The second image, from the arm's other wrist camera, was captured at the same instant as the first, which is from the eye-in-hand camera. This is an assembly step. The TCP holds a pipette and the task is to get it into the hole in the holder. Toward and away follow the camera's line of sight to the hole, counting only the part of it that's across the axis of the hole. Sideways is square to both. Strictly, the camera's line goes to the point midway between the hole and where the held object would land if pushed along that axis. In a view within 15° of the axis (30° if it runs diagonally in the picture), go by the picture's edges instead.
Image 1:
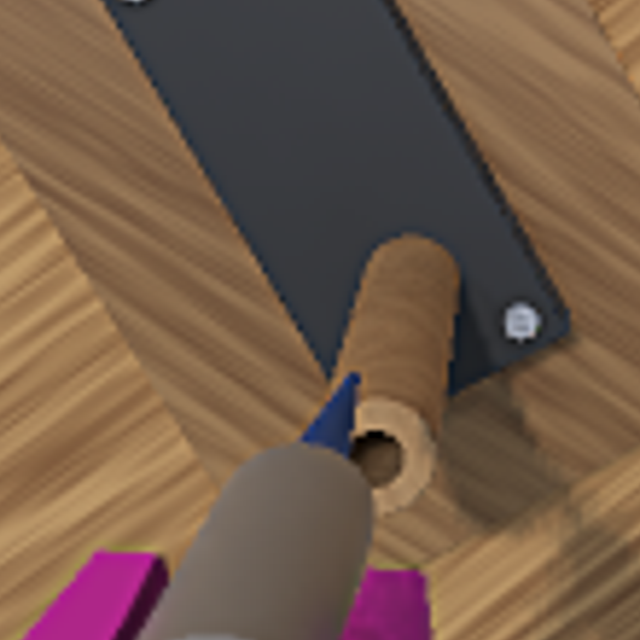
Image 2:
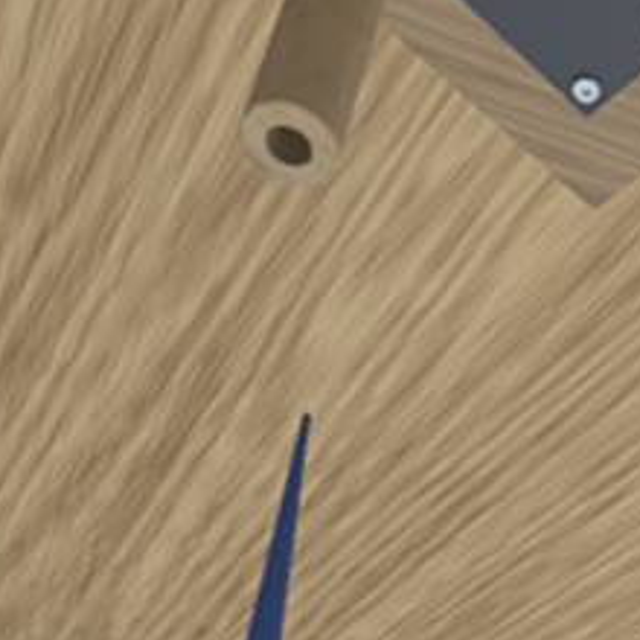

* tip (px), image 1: (353, 377)
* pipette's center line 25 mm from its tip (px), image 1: (331, 432)
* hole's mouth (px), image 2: (288, 146)
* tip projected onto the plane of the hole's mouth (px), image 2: (351, 251)
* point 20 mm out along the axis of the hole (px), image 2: (255, 249)
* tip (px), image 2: (306, 414)
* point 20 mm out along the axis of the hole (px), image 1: (361, 521)
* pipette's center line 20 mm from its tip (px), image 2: (282, 541)
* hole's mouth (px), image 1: (374, 459)
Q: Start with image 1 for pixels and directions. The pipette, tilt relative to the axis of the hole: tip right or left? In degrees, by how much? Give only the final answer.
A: 1.2° right
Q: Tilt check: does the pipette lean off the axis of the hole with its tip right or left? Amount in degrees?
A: 1.2° right
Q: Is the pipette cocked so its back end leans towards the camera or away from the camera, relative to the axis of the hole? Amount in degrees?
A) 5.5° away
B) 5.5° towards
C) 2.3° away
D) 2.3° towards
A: B
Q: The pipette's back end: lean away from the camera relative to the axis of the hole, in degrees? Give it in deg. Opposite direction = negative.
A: -5.5
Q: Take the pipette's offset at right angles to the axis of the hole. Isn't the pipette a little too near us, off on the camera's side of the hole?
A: Yes
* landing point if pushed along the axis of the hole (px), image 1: (375, 296)
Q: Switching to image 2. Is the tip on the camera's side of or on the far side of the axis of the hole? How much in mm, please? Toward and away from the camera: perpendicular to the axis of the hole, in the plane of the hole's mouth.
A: 14 mm to the far side
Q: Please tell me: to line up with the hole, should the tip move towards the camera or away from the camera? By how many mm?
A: 14 mm towards
